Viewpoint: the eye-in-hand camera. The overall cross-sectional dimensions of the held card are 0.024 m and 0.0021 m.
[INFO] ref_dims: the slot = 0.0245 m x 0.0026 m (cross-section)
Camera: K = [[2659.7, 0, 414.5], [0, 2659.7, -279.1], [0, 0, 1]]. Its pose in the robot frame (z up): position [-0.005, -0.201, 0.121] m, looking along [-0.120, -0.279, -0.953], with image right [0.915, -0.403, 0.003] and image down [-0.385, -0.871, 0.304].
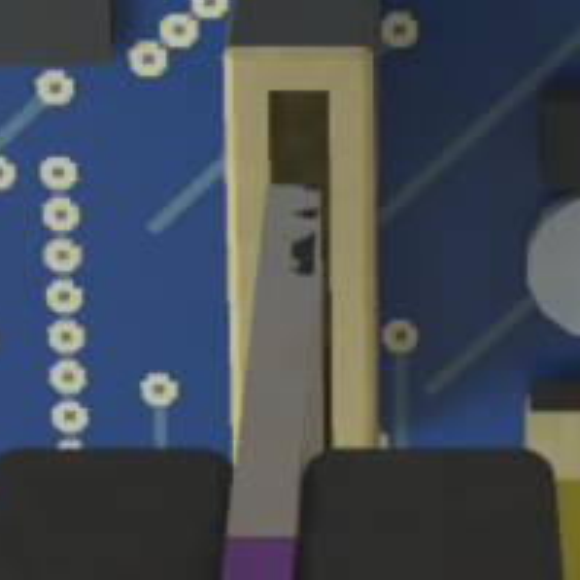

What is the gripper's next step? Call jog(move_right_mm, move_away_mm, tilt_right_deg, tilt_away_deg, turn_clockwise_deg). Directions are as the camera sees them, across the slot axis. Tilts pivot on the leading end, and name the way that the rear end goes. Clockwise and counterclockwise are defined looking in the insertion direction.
jog(-0.1, 0.0, 0, 0, 0)
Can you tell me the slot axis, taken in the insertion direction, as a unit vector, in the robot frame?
[0.00, 0.00, -1.00]
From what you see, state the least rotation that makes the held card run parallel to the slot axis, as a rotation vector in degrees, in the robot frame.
[0, 0, 0]
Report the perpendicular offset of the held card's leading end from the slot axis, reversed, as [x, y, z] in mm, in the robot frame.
[-0.1, 0.0, 0.0]
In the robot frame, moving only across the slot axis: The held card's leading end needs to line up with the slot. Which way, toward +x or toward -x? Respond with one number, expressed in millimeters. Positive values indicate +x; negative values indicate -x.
-0.1
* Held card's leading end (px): [297, 449]
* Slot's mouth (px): [302, 348]
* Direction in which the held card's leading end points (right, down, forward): [0.00, -0.30, 0.95]
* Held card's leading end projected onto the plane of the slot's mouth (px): [304, 348]
